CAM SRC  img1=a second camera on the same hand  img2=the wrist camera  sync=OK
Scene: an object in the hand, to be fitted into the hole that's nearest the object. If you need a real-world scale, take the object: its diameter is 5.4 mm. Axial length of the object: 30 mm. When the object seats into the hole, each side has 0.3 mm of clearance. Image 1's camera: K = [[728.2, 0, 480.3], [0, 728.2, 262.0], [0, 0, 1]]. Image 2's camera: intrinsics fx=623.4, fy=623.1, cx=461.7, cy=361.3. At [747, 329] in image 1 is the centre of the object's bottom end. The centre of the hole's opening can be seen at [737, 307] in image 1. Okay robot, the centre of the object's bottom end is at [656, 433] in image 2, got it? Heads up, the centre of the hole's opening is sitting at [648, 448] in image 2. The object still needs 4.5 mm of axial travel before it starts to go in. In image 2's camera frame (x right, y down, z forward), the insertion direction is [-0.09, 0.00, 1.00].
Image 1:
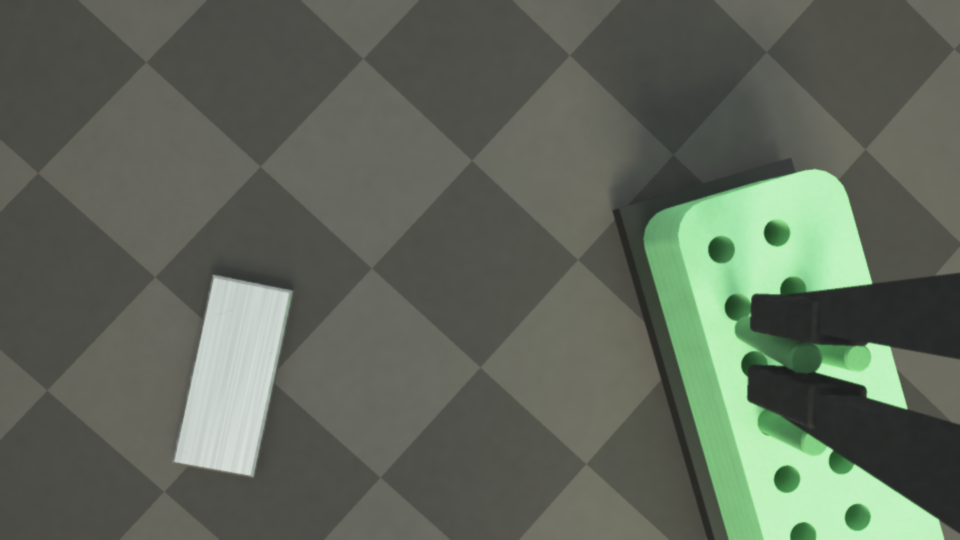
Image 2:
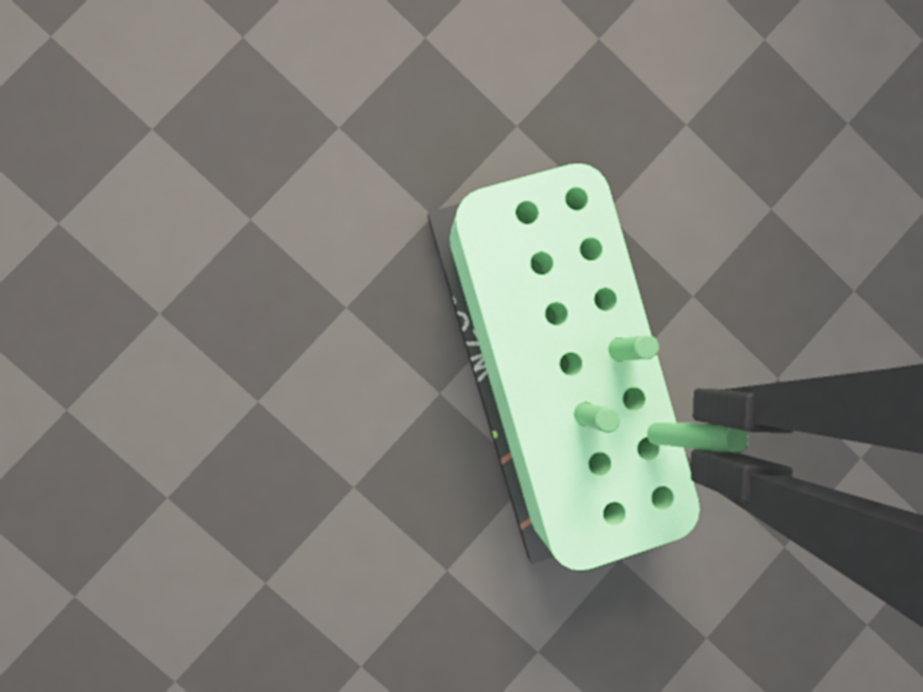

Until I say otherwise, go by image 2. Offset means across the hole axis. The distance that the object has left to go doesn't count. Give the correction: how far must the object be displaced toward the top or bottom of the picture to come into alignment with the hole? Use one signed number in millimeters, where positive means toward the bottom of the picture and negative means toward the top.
+4.0 mm

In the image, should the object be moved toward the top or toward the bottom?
Bottom

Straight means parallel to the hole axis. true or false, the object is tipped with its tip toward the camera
true

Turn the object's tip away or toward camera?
away

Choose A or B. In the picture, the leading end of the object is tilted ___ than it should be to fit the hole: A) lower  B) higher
A

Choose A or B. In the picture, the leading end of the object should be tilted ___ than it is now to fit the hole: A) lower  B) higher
B
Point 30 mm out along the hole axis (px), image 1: [816, 318]
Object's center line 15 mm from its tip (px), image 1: [773, 342]
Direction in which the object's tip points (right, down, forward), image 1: [0.04, -0.07, 1.00]
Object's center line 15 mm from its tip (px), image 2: [692, 436]
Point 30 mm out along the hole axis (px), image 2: [707, 469]
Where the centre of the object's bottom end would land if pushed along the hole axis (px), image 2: [648, 431]
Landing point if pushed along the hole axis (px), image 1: [737, 327]

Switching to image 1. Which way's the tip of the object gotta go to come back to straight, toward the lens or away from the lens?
Toward

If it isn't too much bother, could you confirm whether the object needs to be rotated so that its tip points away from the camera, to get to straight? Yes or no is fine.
No
